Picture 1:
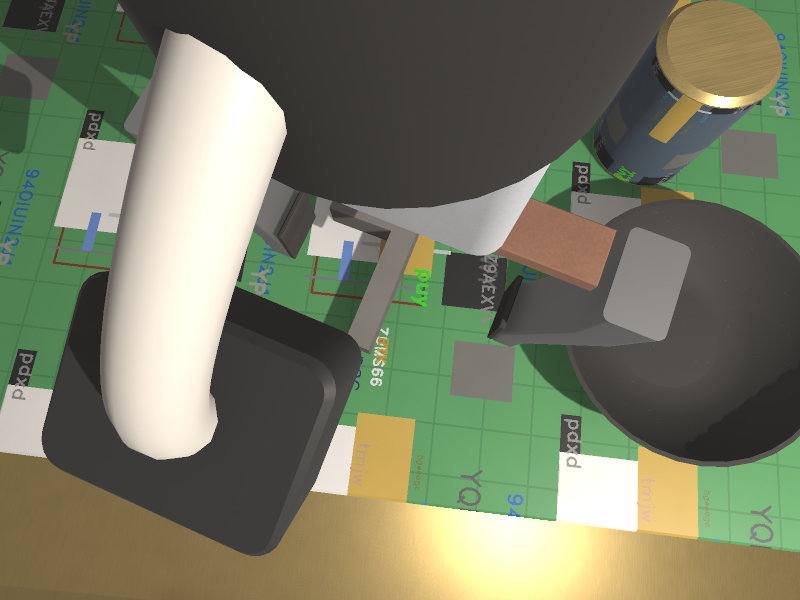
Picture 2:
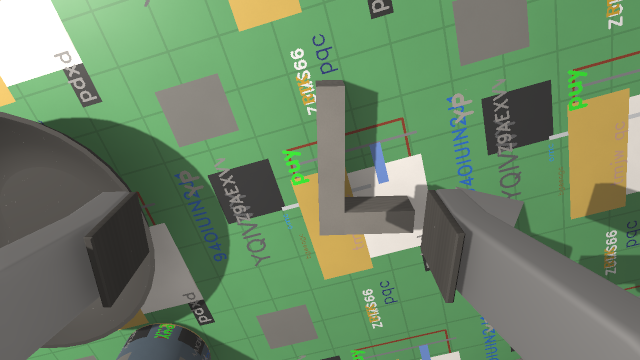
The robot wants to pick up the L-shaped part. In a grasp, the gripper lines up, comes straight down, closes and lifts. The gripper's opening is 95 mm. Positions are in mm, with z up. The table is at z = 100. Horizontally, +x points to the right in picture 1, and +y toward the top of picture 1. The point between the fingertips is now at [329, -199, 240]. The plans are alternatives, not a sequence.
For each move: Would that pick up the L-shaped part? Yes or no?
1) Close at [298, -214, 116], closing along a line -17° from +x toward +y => Yes
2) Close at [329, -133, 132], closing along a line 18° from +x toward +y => No
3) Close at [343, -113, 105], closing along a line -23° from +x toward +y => No
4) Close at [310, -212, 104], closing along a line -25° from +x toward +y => Yes
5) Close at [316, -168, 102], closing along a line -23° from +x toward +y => Yes
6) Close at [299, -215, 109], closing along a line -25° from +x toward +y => Yes
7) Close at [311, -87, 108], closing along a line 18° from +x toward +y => No
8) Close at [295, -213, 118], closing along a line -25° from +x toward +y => Yes
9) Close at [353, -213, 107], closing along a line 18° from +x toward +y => No
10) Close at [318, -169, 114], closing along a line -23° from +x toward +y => Yes
